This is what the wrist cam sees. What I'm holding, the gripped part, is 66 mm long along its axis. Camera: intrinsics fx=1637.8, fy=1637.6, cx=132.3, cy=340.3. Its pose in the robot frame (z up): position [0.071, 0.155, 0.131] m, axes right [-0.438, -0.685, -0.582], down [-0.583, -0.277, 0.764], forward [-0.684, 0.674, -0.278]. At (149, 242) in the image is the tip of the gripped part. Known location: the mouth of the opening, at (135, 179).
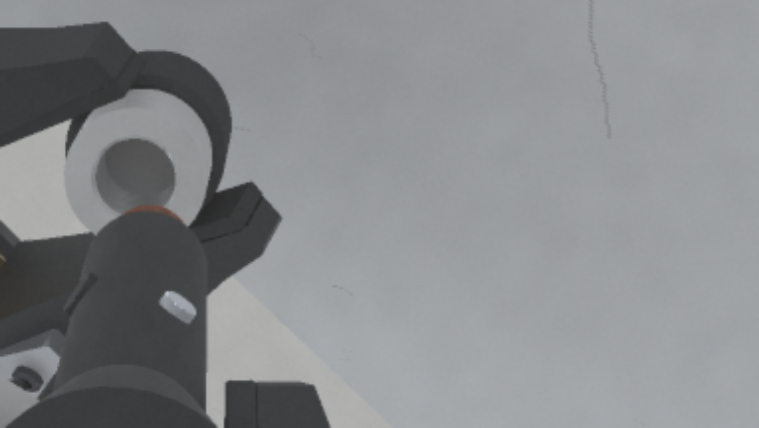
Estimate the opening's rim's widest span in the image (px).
81 px

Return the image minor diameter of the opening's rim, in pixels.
78 px

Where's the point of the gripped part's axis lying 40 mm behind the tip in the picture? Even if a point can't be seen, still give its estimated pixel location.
(131, 380)

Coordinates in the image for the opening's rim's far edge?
(122, 215)

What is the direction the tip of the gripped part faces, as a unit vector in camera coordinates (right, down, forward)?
[0.05, -0.33, 0.94]

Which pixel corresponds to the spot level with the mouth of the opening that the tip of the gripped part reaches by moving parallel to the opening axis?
(160, 209)

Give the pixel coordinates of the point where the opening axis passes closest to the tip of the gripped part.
(122, 210)

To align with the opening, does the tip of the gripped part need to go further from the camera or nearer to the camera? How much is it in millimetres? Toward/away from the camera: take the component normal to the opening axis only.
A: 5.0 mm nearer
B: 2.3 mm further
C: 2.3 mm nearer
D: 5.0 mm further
C

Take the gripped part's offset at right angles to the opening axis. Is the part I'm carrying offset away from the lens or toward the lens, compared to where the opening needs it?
It's offset away from the lens.

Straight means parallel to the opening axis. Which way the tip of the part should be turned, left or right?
It should be turned to the right.

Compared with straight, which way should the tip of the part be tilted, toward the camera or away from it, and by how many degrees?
Toward the camera, 2°

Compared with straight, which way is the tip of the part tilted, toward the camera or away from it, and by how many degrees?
Away from the camera, 2°

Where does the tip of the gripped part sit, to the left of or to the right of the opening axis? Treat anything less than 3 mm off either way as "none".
right

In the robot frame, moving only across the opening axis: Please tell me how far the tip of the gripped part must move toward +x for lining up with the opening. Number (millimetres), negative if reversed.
3.8

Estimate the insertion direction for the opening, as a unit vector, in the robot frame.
[-0.49, 0.66, -0.58]

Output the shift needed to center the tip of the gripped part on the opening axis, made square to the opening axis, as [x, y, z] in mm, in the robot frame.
[3.8, 2.2, -0.6]

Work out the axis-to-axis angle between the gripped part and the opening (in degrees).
3°
